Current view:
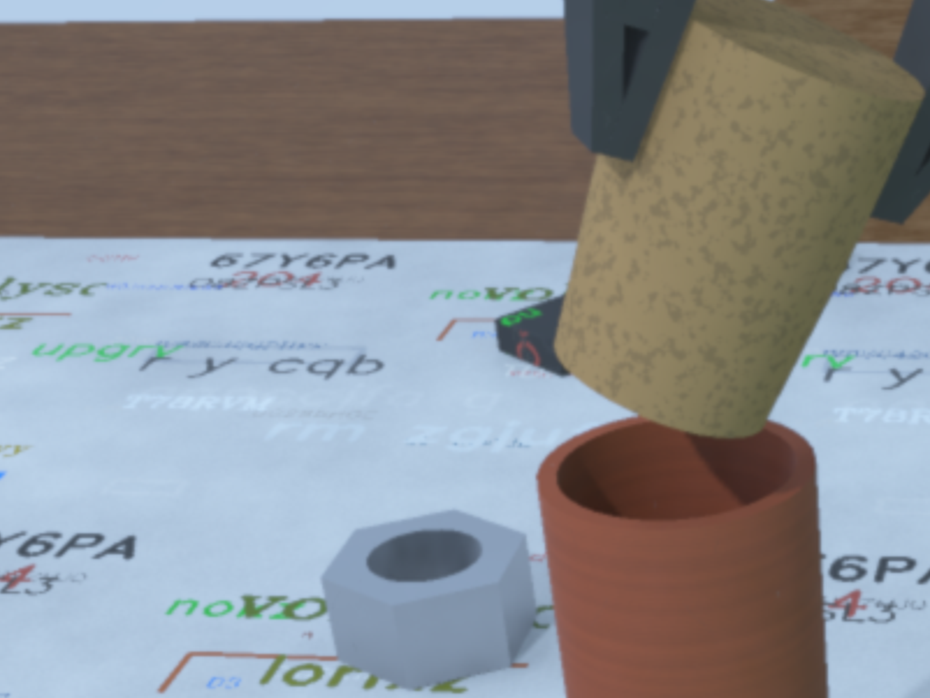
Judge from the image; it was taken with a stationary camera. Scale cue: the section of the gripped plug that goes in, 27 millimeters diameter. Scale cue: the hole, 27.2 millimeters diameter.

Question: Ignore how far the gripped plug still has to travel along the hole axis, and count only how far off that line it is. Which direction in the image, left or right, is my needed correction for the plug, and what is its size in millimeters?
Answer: Right, 0.7 mm
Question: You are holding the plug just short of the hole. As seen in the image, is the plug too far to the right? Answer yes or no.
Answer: No
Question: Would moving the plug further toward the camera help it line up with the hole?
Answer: No
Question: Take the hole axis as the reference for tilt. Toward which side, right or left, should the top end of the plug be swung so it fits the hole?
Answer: left
